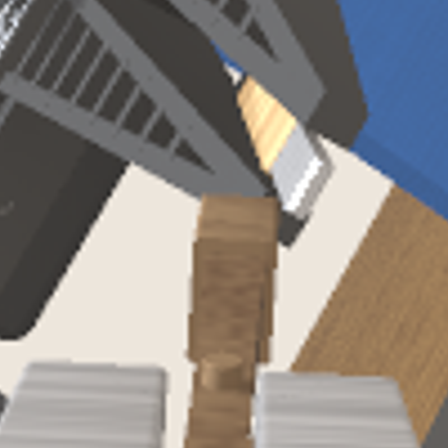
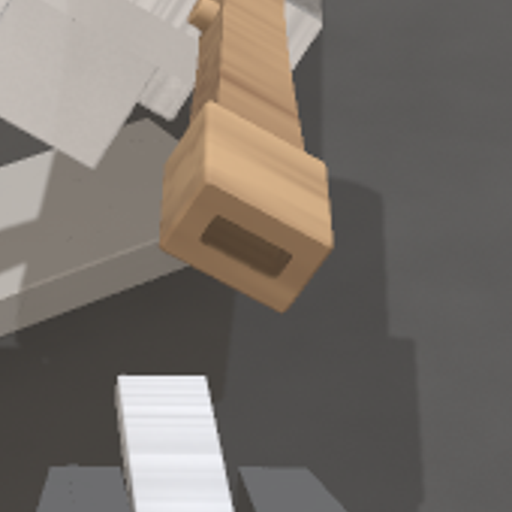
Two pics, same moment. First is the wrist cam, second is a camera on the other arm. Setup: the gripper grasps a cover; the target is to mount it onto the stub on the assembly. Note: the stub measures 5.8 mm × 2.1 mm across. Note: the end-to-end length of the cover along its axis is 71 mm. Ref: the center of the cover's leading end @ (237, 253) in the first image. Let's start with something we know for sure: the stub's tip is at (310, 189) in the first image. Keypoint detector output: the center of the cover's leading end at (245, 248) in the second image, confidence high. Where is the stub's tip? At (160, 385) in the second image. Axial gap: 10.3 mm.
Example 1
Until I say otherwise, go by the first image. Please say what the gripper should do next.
Swing the cover's rear end 5° right and 5° toward the top of the picture, pivoting on its leading end. Twist it 27° clockwise, as seen from its rear end. Move the cover 7 mm right and 3 mm toward the top of the picture. Then guide it straight on.
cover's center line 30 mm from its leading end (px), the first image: (223, 388)
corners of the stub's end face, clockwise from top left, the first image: (318, 160), (333, 168), (303, 219), (288, 210)
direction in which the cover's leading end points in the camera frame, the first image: [-0.03, -0.17, 0.99]
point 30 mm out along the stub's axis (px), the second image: (125, 179)
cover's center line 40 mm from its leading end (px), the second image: (242, 20)
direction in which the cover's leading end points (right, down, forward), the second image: [-0.10, 0.48, -0.87]
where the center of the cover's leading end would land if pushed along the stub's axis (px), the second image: (266, 324)
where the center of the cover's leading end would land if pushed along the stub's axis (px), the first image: (230, 227)

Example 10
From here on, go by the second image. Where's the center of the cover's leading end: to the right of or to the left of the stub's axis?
right

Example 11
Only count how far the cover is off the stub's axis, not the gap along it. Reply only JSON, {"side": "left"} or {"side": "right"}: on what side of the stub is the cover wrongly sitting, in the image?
{"side": "right"}
